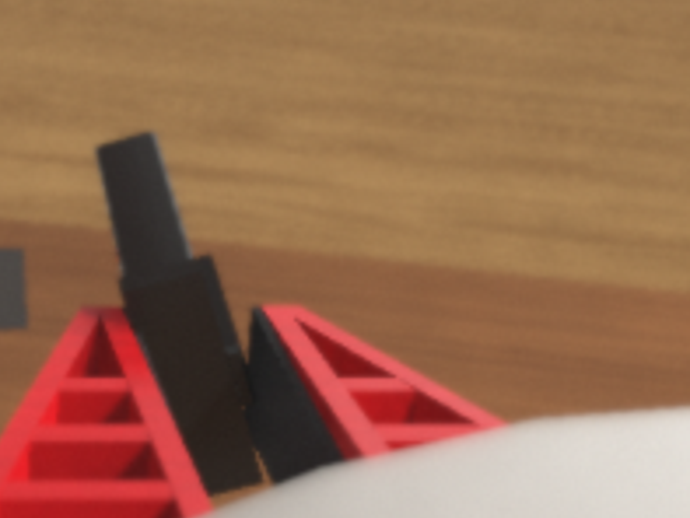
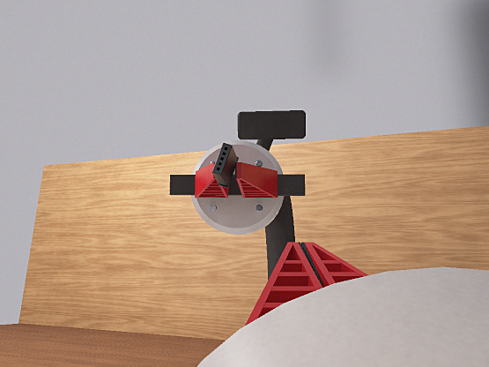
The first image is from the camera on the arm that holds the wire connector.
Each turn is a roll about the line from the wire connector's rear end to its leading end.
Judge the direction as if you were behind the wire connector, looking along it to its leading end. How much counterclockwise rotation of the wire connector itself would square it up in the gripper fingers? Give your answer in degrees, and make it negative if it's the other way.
-18.9
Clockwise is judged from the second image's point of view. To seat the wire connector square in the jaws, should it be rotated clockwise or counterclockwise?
counterclockwise
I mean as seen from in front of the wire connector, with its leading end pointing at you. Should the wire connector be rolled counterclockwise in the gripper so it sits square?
yes
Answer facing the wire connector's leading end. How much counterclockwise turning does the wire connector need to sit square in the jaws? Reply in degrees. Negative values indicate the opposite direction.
+18.9
